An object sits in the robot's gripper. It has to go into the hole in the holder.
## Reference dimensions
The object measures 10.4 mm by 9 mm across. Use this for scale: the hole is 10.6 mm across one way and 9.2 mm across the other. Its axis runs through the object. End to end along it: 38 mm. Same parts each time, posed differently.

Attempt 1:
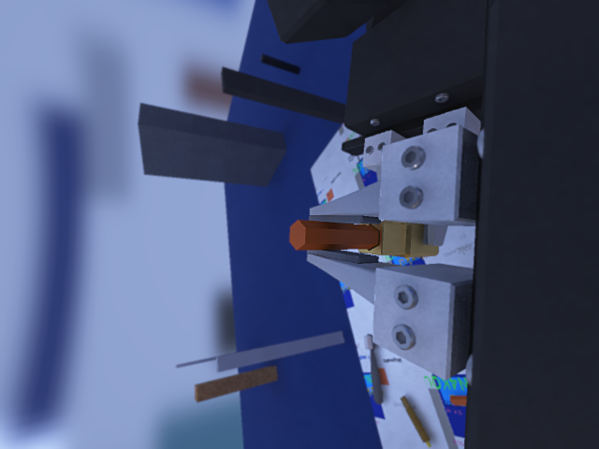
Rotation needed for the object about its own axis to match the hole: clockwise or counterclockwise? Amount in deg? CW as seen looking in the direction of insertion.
0 degrees
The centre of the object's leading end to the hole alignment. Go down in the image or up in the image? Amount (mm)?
0.1 mm down
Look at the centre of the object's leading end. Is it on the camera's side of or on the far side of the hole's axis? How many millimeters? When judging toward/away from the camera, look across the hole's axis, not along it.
0.0 mm
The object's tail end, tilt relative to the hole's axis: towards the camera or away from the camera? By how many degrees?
0 degrees
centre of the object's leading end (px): (369, 237)
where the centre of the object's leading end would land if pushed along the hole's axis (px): (369, 237)

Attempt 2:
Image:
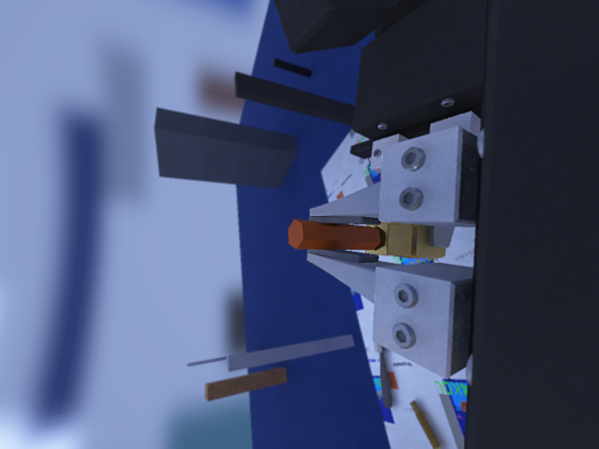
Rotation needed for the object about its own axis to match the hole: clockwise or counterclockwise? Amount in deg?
14 degrees clockwise
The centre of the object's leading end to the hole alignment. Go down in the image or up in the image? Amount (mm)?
0.1 mm up
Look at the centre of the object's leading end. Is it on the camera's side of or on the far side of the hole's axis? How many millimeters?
1.8 mm to the camera's side
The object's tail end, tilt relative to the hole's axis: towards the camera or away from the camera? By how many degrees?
0 degrees
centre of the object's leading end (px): (371, 238)
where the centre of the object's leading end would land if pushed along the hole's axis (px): (379, 238)
